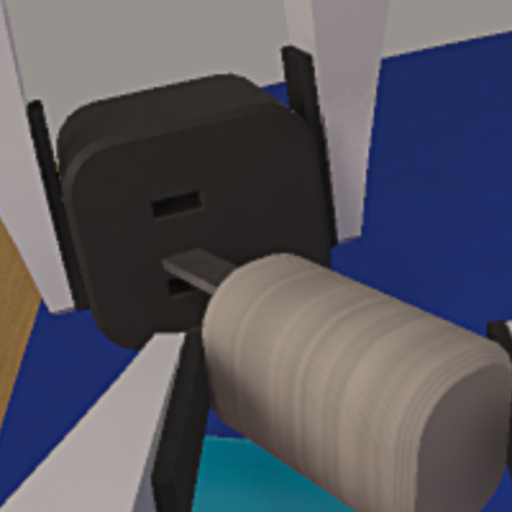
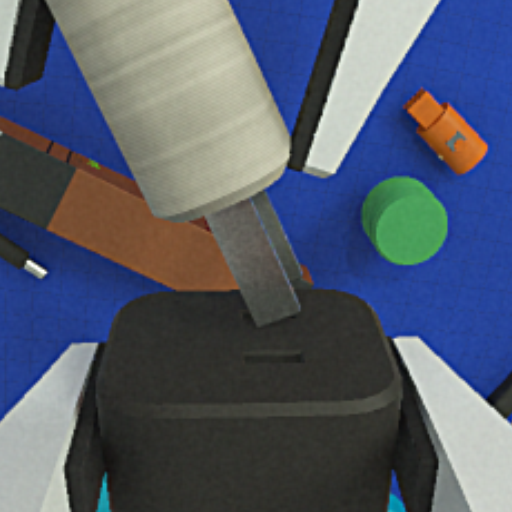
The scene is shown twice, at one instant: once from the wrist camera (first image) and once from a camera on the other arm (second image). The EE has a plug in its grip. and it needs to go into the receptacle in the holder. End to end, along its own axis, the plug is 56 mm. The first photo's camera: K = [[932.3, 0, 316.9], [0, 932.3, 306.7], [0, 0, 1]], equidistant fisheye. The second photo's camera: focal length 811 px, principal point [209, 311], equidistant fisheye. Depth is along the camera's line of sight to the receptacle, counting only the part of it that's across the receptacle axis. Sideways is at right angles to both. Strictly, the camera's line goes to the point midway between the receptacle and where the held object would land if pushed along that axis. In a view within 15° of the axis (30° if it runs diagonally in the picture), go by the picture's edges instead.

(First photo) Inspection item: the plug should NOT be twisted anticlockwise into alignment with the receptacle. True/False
False
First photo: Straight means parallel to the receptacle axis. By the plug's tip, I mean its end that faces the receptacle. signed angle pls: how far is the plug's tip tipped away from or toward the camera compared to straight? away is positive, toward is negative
-10°
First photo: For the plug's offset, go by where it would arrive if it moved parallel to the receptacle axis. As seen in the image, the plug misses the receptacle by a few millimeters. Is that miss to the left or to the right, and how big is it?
To the left, 3.7 mm
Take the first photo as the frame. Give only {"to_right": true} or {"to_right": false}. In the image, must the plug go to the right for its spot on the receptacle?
{"to_right": true}
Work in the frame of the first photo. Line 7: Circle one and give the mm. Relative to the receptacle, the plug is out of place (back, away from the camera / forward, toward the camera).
Back, away from the camera, 6.6 mm
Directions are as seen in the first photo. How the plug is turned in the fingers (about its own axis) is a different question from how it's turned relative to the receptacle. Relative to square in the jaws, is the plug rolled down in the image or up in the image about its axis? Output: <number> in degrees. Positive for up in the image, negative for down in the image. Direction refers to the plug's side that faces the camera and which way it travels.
1
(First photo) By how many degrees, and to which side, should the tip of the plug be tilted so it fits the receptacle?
22° to the right
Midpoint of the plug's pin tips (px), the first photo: [182, 296]
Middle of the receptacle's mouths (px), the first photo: [185, 245]
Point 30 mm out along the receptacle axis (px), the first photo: [228, 326]
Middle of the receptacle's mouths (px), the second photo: [270, 334]
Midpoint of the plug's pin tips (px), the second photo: [282, 300]
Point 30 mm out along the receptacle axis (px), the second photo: [270, 114]
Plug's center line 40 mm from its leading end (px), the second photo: [160, 41]
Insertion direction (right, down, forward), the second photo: [0.03, 0.90, 0.43]
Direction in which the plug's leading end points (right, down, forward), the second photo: [0.42, 0.85, 0.32]
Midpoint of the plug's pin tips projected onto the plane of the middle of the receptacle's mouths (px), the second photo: [282, 310]
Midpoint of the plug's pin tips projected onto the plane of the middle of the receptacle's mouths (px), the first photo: [181, 292]
